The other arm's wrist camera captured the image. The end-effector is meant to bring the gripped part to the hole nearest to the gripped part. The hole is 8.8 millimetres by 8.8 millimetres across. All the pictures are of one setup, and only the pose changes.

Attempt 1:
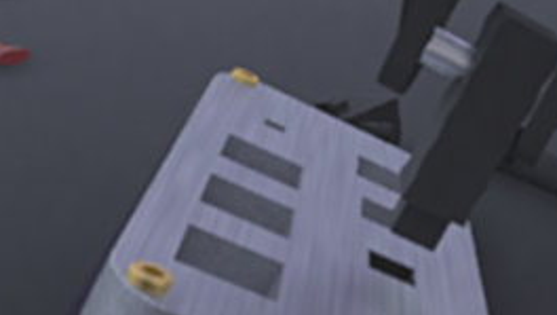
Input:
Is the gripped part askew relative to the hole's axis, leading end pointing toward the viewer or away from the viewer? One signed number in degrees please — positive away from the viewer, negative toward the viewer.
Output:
0
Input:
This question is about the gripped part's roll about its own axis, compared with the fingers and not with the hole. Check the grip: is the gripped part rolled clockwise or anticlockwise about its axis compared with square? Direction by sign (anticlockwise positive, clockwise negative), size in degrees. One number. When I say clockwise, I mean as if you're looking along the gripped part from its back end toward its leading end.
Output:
14
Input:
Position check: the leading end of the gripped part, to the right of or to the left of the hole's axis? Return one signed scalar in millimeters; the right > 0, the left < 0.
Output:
0
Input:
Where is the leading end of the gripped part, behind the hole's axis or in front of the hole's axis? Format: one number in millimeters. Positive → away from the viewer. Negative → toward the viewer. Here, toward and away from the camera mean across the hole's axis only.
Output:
0
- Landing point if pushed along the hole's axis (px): (392, 268)
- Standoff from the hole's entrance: 7 mm

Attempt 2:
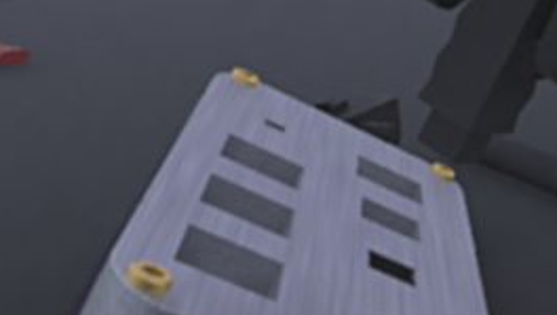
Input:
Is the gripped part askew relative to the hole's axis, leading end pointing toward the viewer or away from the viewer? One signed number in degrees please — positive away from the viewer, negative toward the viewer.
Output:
2
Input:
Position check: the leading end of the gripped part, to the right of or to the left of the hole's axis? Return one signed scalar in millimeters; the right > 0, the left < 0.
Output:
-1
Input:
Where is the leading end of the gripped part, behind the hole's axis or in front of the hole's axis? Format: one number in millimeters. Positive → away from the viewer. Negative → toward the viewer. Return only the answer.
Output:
4
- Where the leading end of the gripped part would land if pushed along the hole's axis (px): (388, 258)
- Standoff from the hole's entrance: 22 mm

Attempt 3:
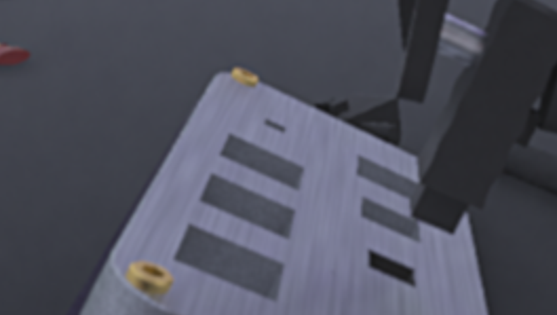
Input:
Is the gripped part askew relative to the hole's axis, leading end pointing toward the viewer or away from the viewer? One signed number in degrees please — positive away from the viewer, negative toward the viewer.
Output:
0
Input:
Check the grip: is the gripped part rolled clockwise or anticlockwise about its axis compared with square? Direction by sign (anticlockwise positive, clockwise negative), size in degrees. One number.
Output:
0
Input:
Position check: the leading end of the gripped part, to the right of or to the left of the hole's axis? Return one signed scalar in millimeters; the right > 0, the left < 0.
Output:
2
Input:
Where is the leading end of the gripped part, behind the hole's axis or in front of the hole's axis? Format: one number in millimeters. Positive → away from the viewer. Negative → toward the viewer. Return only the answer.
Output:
4
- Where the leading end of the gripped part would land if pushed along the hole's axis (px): (404, 265)
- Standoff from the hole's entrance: 10 mm

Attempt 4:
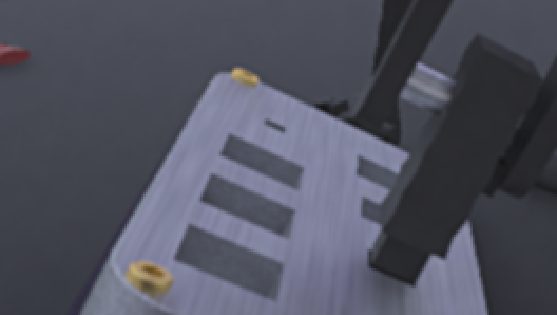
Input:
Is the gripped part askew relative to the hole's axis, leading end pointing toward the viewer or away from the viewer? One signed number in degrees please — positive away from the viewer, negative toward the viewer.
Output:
0
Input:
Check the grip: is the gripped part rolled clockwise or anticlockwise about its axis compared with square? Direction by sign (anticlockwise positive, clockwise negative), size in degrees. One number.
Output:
0
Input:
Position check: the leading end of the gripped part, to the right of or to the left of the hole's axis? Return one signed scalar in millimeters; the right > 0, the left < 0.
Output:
0
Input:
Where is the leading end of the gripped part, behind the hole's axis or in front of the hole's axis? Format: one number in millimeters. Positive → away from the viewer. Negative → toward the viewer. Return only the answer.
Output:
0
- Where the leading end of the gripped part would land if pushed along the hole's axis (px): (391, 268)
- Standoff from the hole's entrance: 0 mm

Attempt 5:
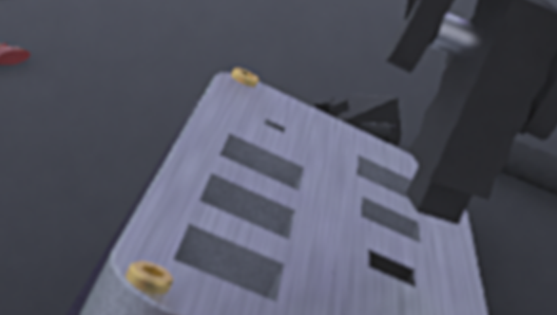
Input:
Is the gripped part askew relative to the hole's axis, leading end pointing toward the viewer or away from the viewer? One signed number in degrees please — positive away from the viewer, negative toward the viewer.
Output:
1
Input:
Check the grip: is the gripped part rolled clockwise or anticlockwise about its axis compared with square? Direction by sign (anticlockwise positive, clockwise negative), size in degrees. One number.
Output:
13
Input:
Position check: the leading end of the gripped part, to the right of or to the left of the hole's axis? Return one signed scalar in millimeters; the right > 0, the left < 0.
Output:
1
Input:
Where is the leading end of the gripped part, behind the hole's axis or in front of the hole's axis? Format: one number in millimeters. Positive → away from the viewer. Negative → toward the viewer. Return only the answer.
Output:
8
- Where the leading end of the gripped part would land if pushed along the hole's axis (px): (404, 258)
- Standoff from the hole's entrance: 10 mm

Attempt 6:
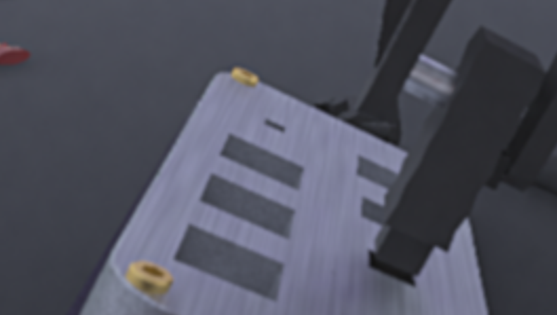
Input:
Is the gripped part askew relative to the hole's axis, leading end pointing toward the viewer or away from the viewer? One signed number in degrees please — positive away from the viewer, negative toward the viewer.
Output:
0
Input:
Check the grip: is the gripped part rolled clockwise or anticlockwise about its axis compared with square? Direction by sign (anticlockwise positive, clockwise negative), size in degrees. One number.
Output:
0
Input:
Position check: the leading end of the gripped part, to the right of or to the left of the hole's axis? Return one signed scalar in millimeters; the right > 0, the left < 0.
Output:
0
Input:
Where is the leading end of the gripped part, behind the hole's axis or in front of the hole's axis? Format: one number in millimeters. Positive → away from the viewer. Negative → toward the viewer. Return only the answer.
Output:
0
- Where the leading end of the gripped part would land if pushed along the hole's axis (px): (390, 267)
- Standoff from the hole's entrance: 2 mm

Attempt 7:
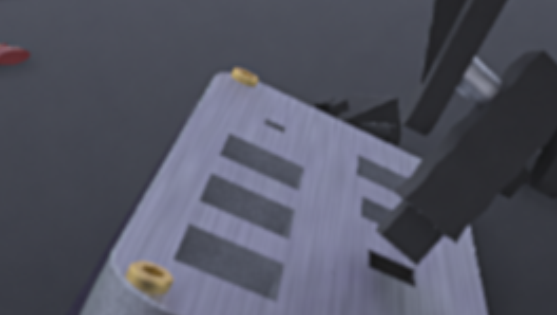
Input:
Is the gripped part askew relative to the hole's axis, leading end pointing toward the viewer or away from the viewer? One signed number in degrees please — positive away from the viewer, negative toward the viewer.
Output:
-17
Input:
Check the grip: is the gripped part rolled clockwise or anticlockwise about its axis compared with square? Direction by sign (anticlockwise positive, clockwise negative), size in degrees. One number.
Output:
0
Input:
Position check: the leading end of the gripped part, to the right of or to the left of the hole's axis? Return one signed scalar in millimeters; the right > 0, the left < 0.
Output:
-1
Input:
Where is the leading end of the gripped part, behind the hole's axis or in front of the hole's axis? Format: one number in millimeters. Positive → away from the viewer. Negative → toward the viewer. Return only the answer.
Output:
1
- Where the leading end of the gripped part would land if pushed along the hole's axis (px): (386, 263)
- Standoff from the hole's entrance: 3 mm

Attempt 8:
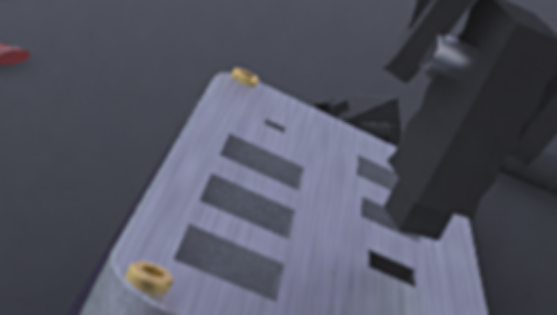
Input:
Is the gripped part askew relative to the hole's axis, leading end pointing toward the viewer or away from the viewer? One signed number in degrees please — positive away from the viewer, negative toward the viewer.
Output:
3
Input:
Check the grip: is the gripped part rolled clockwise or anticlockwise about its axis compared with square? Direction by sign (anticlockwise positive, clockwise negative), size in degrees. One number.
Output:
23
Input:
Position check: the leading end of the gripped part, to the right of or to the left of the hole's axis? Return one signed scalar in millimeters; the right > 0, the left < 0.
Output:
-1
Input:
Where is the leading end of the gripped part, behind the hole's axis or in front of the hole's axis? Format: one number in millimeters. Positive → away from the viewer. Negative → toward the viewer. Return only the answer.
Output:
4
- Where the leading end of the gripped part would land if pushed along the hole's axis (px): (391, 259)
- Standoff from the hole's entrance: 7 mm
